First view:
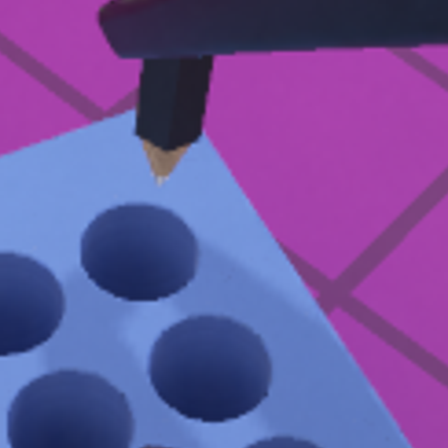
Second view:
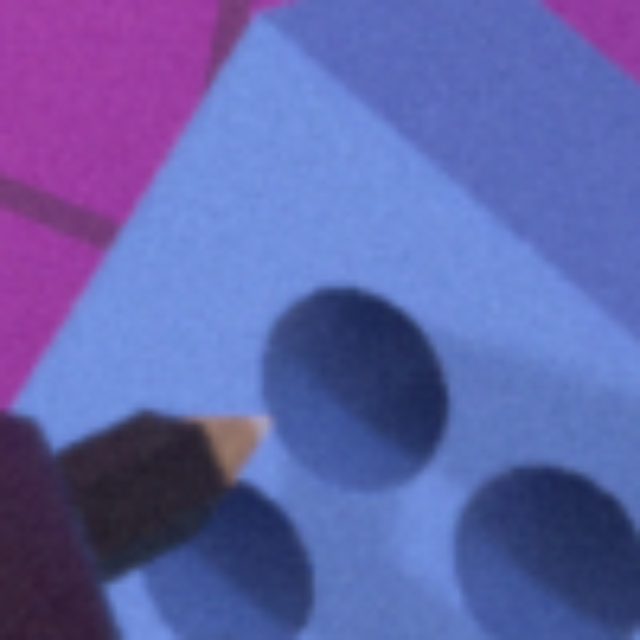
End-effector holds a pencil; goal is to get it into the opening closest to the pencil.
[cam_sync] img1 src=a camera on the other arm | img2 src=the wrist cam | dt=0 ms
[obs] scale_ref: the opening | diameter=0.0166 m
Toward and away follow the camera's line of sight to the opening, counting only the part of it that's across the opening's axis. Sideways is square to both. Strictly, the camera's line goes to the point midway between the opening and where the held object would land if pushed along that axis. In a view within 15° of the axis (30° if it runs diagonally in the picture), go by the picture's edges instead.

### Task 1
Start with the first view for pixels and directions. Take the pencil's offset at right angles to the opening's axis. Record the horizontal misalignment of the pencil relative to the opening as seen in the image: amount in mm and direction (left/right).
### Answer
2 mm right
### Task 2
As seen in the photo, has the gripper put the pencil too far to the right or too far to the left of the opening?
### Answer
It has put it too far to the right.
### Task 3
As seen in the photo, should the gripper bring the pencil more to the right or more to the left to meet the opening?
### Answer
It should bring it more to the left.
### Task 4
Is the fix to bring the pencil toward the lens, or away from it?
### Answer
Toward the lens, 1 mm.
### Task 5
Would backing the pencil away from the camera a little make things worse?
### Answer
Yes
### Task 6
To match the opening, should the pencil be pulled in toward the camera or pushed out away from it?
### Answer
Pulled in
